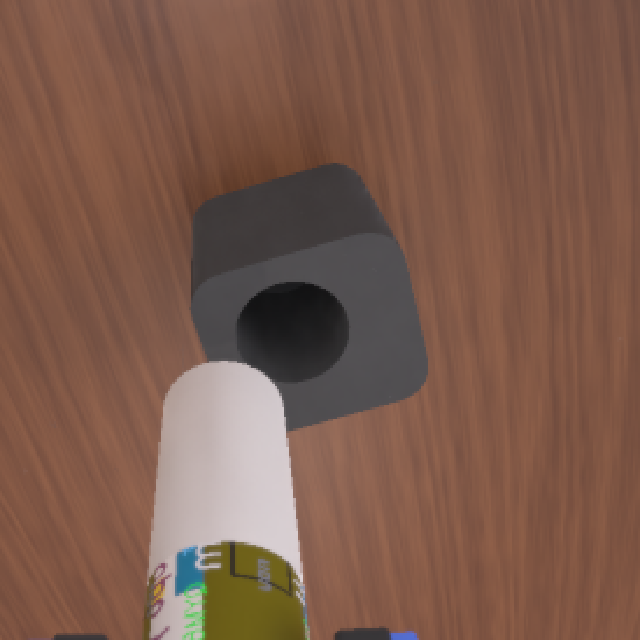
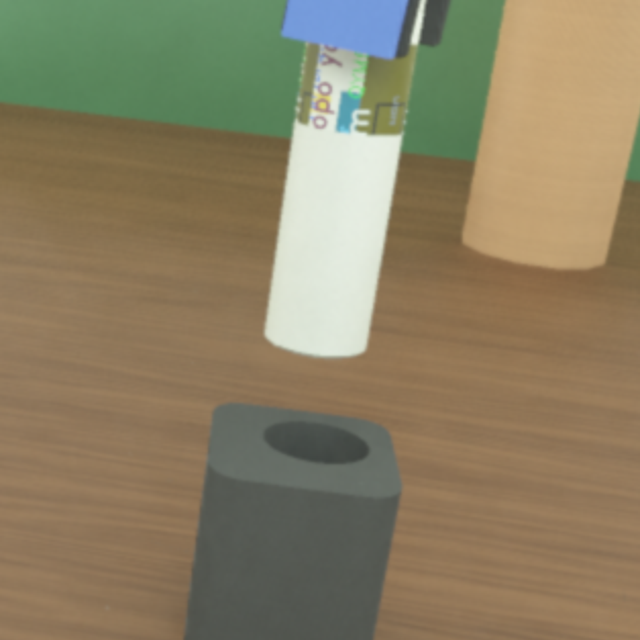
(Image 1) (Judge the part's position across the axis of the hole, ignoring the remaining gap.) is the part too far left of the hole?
yes
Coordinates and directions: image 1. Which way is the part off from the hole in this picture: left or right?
left
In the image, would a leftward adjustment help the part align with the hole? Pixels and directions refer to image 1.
No
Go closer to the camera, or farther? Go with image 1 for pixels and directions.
Closer.
